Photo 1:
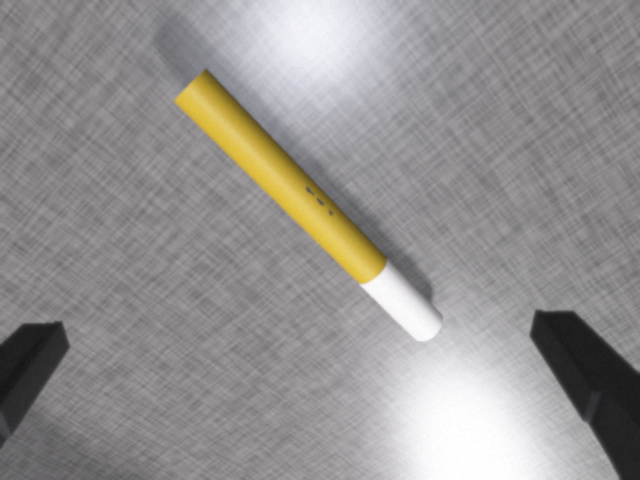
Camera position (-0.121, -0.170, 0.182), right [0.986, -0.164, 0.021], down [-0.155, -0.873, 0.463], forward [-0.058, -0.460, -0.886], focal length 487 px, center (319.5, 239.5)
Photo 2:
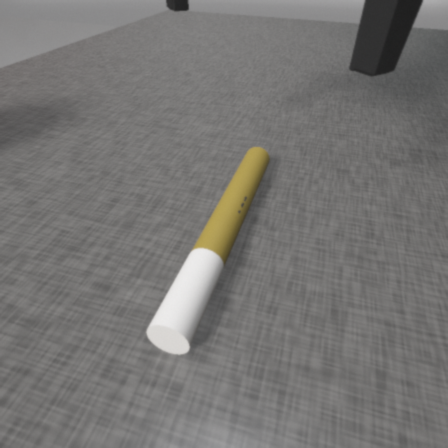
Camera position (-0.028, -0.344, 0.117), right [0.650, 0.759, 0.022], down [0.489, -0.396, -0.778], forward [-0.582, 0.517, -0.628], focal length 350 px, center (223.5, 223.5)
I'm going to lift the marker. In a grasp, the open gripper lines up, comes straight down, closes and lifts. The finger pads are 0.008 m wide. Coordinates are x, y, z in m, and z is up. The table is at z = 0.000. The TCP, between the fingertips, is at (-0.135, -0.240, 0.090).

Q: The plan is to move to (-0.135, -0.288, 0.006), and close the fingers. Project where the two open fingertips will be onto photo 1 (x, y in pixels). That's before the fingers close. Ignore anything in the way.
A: (198, 296) and (449, 290)

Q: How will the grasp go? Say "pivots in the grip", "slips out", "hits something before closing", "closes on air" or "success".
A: success

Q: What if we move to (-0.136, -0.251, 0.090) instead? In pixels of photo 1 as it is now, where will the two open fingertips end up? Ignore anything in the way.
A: (81, 370) and (525, 359)
